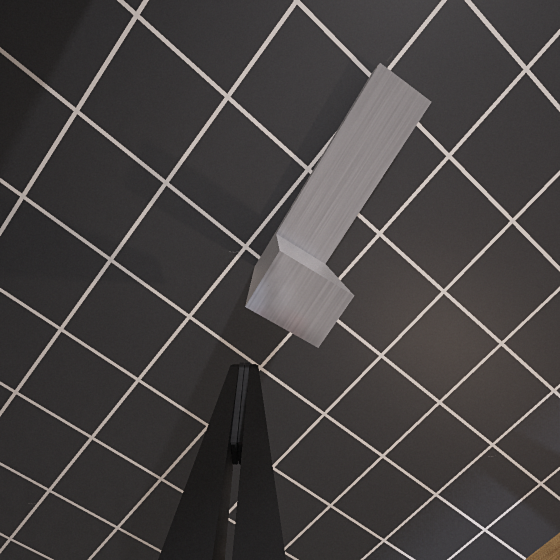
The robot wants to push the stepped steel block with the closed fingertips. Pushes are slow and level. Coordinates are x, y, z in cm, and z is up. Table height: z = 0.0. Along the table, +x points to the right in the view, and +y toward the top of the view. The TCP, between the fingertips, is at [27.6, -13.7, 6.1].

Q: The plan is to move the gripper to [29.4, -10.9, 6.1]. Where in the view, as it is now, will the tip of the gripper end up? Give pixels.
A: [287, 307]

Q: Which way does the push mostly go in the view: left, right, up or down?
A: up

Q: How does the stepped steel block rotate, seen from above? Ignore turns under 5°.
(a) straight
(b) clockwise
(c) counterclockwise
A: a

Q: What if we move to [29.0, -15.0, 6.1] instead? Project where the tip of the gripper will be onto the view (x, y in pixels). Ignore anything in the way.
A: [279, 398]

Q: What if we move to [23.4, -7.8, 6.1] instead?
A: [131, 232]

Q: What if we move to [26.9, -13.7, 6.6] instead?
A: [227, 380]
